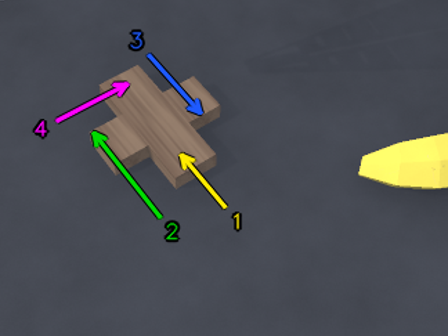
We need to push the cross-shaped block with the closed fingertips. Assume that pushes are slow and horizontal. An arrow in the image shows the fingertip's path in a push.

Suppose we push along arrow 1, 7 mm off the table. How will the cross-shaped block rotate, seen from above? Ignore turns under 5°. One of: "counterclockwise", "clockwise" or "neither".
neither
